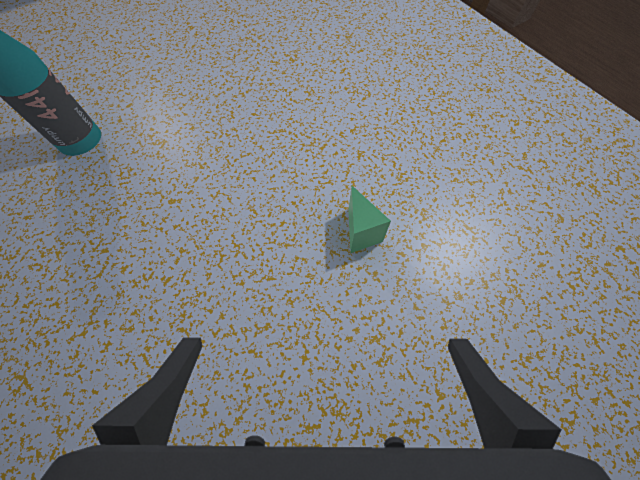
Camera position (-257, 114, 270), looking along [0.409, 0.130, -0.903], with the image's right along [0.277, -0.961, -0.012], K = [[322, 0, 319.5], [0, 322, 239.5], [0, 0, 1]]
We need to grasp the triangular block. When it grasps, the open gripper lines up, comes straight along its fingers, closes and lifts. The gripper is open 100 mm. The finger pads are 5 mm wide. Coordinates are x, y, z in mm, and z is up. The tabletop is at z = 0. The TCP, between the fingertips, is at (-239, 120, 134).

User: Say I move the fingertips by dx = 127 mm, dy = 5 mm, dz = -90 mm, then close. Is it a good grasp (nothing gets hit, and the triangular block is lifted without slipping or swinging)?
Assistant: No

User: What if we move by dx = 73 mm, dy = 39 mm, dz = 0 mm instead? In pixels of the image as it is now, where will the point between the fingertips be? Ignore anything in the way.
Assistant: (289, 178)

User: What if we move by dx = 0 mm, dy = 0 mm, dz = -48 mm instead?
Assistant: (324, 354)

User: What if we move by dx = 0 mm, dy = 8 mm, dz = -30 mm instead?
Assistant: (309, 345)

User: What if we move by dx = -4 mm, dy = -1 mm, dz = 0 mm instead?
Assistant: (324, 352)
